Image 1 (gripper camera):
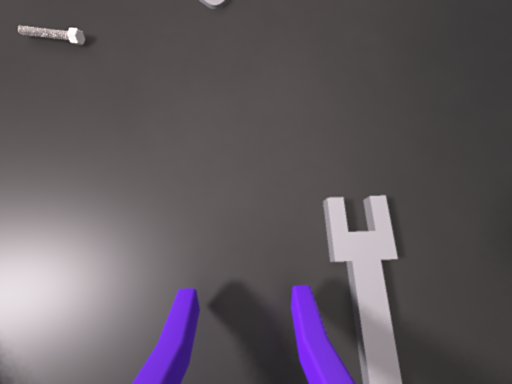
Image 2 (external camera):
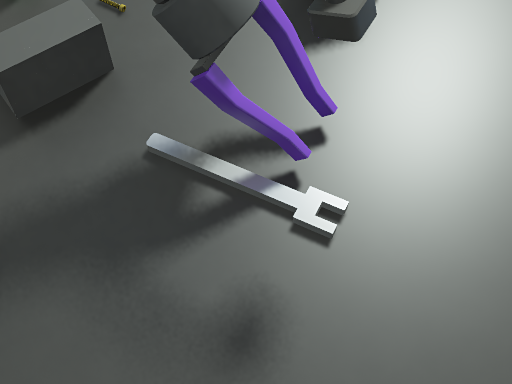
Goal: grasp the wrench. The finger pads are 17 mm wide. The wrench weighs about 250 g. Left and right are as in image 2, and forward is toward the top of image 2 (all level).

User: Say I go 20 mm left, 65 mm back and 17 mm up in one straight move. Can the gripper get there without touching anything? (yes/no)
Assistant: yes
